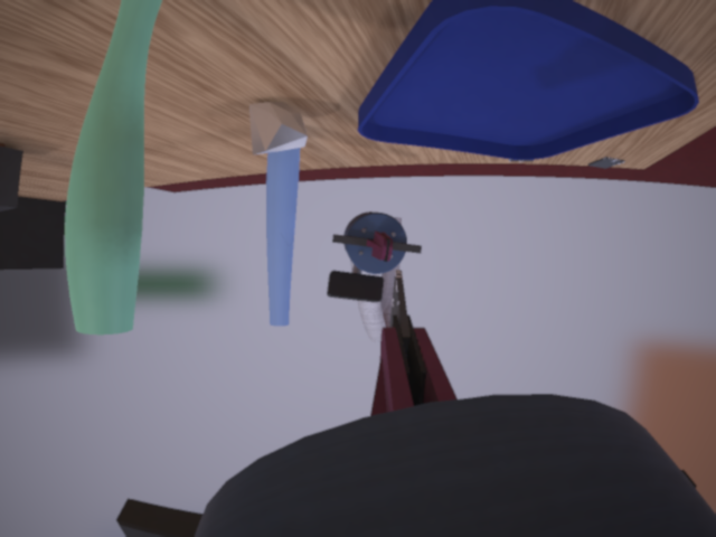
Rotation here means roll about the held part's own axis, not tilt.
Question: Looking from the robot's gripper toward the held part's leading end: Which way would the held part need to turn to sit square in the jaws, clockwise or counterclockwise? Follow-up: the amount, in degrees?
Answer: 1° counterclockwise
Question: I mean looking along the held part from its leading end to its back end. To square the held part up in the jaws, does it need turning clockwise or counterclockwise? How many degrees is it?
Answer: 1° clockwise
